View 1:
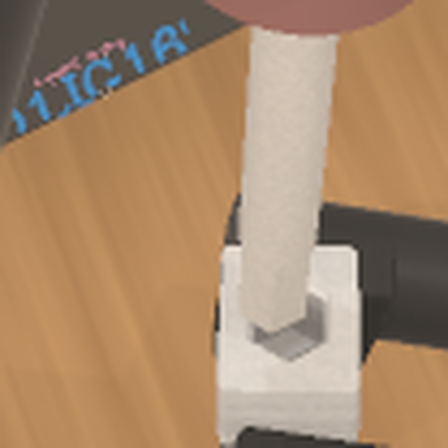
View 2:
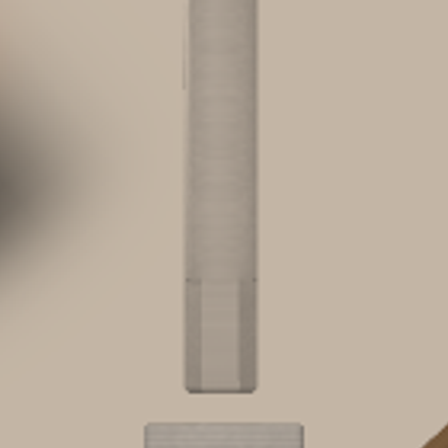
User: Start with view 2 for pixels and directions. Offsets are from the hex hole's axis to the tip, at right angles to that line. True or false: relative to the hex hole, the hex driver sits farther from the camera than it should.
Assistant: True
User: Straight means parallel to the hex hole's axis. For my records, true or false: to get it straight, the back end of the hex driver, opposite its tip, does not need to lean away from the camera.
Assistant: False
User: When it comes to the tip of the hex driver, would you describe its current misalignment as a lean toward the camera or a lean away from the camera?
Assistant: Away
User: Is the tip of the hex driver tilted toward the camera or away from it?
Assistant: away
